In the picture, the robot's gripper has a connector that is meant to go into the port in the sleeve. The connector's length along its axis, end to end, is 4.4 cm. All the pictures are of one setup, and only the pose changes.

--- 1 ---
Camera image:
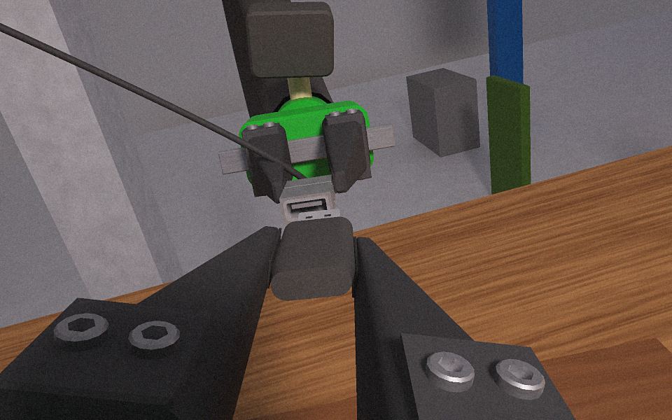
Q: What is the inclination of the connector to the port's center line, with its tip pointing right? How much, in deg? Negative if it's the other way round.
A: 0
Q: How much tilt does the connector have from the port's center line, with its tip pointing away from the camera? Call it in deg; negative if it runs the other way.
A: 0
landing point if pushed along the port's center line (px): (321, 207)

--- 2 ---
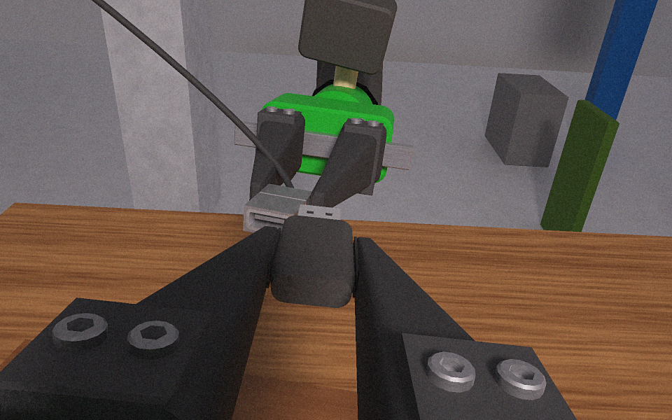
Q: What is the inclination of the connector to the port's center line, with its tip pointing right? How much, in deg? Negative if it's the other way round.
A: -11
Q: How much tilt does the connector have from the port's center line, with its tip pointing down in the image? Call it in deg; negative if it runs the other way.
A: -1
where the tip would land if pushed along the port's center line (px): (322, 209)

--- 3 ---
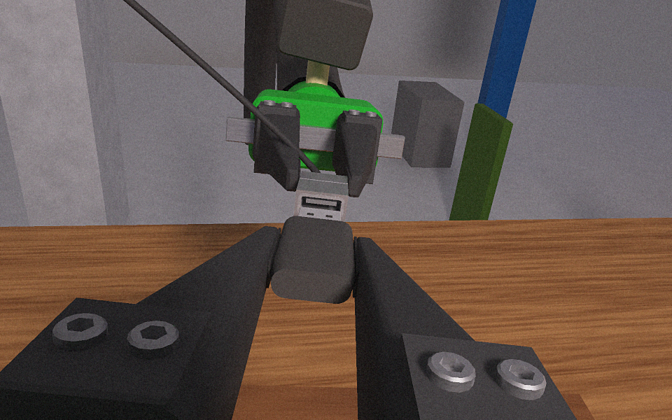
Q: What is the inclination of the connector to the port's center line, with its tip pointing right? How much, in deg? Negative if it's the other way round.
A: 0
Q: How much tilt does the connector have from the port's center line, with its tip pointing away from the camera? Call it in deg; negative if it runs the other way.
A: 0
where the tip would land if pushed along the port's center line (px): (320, 205)

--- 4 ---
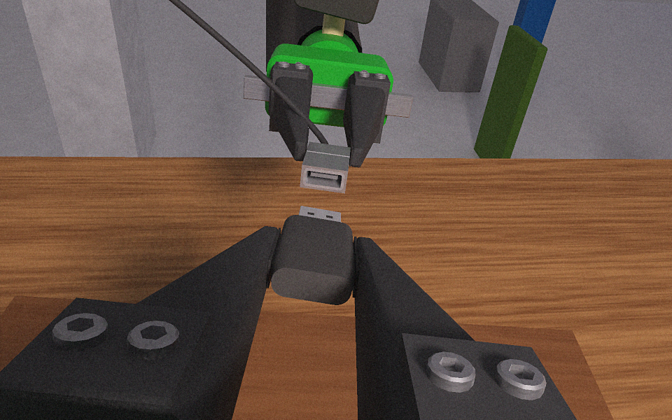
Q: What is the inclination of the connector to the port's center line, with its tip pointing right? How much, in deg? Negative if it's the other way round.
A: -1
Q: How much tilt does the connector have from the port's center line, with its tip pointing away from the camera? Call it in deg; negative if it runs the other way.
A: 10
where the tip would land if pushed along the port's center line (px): (327, 173)

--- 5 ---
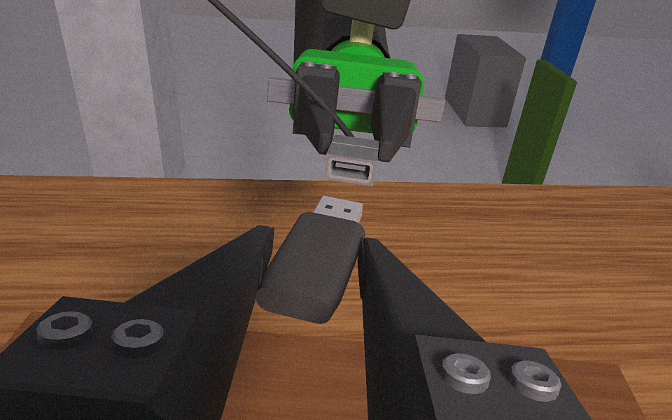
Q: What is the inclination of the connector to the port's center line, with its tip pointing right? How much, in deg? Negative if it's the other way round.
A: 6
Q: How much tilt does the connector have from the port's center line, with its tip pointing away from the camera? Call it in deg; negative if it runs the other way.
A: -8
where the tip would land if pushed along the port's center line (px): (348, 182)

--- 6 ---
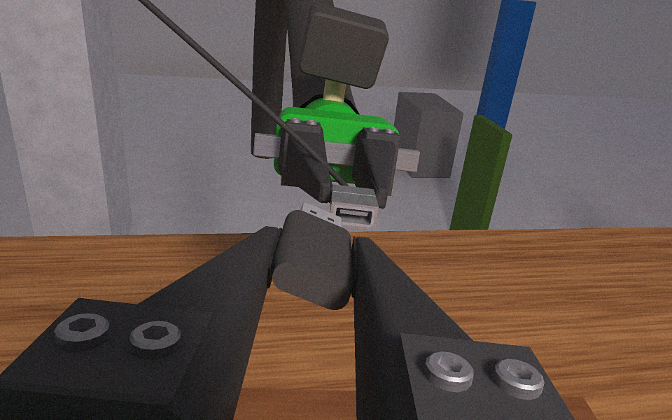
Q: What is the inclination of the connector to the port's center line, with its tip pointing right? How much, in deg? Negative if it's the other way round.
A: 0
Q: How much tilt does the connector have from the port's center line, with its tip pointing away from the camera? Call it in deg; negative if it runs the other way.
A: -1
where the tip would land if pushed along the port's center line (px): (322, 193)

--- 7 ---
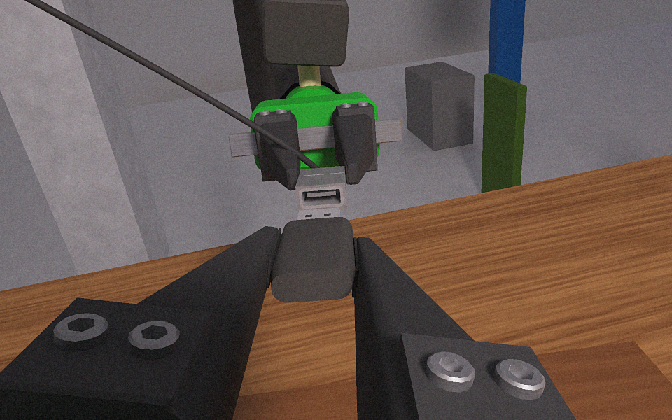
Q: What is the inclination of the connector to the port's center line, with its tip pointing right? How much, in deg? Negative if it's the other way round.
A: 0
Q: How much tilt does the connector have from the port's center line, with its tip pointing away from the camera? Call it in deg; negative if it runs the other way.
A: 0
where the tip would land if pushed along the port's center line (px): (321, 197)

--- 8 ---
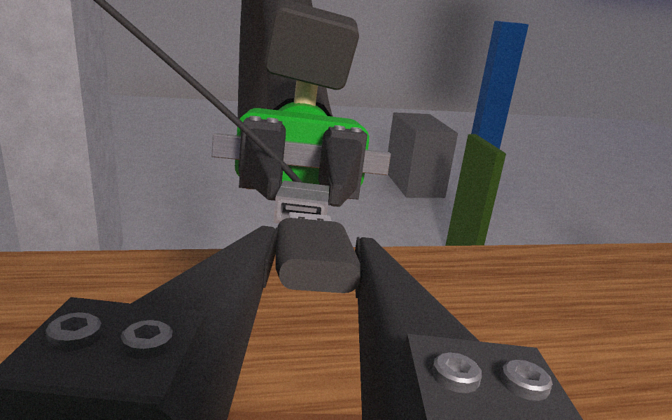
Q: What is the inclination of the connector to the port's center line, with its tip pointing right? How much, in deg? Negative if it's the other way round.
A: -6
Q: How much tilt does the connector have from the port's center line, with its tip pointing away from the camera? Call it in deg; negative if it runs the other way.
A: 3
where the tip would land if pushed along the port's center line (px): (310, 214)
